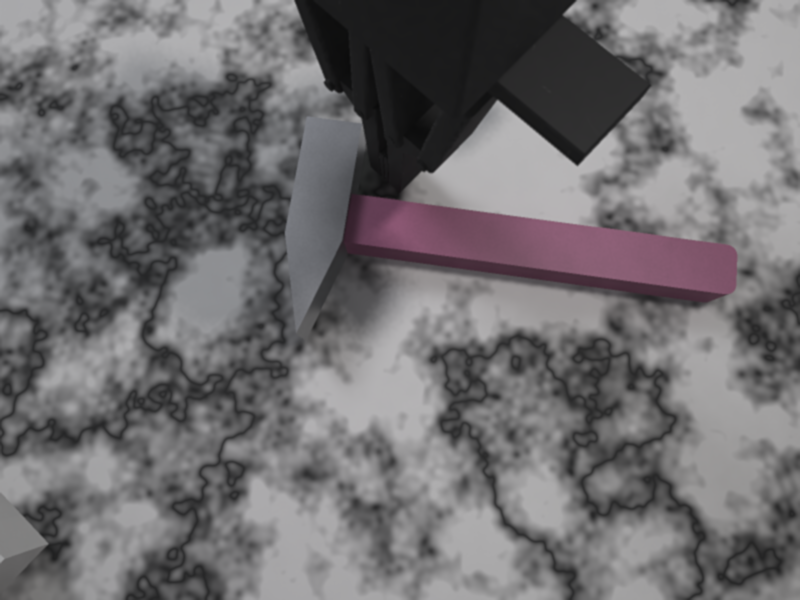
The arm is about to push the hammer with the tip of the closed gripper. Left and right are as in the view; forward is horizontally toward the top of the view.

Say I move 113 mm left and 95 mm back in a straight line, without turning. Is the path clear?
No.
